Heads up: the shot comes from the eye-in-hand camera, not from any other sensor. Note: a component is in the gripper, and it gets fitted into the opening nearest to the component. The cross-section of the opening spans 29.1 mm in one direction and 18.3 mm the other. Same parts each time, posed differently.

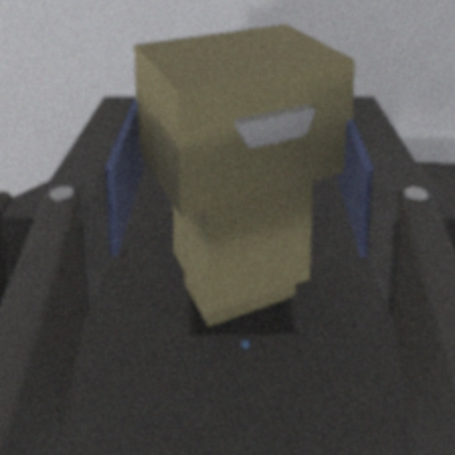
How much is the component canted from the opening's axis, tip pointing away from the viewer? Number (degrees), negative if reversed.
-10
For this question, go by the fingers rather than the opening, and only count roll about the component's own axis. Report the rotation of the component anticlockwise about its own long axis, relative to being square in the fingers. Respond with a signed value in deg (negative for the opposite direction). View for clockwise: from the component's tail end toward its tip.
25
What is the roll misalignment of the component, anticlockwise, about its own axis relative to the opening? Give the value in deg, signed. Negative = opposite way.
21
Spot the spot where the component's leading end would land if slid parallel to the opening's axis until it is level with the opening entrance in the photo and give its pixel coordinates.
[239, 296]

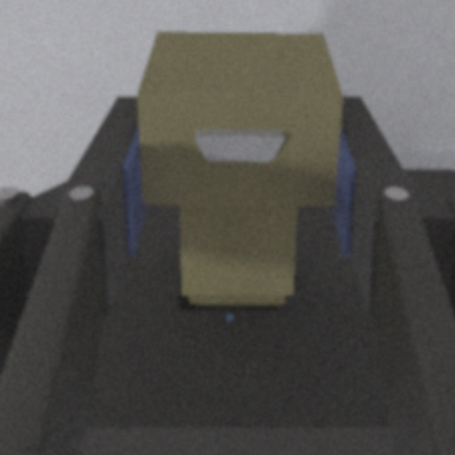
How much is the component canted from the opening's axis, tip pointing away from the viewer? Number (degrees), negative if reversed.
4
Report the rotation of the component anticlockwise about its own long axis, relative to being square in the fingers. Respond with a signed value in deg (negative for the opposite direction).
0
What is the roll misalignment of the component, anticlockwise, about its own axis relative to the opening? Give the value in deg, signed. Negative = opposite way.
0
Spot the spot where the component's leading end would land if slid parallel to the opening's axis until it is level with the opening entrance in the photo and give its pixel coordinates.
[237, 284]
